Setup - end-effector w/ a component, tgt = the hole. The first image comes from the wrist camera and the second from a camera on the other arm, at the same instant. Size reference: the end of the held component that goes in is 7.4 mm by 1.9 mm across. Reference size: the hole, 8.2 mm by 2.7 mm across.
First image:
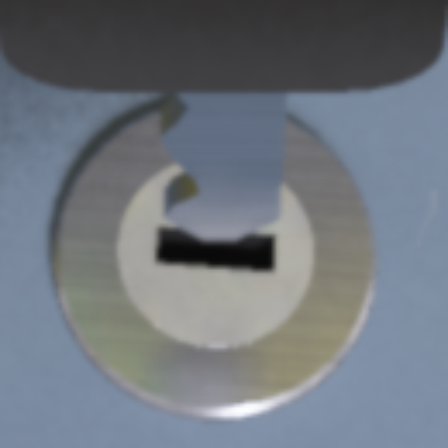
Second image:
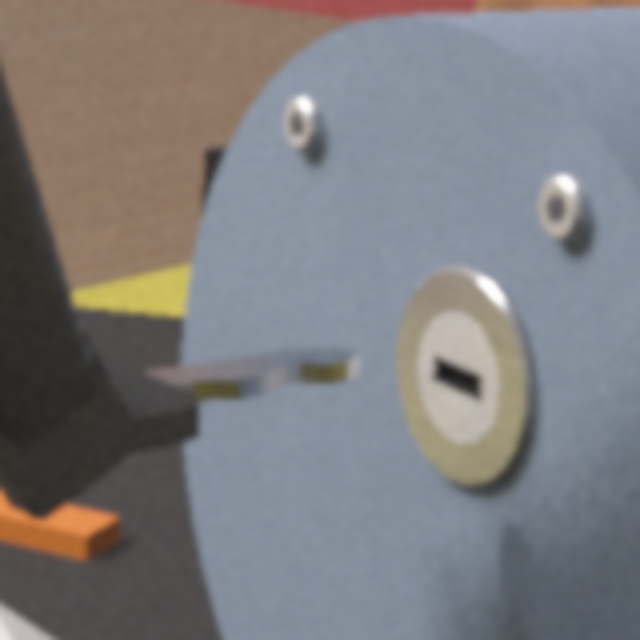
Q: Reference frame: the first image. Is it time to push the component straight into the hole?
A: No. Turn the component 4 degrees clockwise, as seen from its tail end. Move the component 3.4 mm away from the viewer. Then guide it straight in.
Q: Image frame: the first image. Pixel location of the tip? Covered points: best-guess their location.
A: (219, 223)
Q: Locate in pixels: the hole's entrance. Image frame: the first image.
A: (215, 249)
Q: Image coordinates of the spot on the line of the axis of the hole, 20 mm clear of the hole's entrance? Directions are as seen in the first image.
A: (225, 124)
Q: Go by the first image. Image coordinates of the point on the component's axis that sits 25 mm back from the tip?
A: (221, 44)
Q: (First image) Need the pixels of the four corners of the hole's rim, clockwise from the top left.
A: (157, 225), (276, 234), (274, 273), (154, 264)
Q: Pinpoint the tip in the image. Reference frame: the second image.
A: (353, 360)
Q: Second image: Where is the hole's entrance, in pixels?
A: (457, 378)
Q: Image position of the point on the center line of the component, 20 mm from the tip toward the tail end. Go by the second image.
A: (172, 389)
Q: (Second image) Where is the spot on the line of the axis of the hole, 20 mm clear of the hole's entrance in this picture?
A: (287, 404)
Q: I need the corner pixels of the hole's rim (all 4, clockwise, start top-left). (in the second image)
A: (434, 354), (483, 376), (481, 402), (432, 380)
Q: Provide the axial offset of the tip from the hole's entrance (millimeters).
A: 12.7 mm
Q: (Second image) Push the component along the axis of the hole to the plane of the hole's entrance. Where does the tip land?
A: (459, 345)
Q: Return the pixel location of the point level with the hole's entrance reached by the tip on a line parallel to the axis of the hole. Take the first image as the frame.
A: (213, 298)
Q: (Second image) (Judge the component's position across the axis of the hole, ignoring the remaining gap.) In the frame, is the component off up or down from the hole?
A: up
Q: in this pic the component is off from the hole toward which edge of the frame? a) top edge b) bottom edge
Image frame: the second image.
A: a
